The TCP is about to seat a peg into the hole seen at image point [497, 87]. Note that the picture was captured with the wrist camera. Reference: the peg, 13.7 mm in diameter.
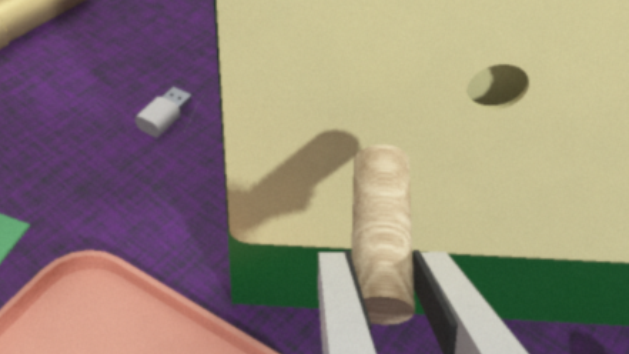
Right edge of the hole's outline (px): (529, 82)
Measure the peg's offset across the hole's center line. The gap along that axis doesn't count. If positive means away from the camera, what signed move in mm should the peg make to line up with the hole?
-2.4 mm
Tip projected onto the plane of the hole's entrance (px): (377, 116)
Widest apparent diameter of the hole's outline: 64 px
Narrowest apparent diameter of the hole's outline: 44 px
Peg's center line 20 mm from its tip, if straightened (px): (386, 224)
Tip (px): (381, 161)
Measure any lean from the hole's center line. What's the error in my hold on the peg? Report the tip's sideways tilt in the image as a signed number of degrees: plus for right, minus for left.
4°
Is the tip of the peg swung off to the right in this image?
Yes.
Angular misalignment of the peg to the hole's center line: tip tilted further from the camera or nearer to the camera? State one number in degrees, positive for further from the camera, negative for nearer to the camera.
-5
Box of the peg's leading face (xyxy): [353, 144, 409, 178]
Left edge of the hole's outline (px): (466, 93)
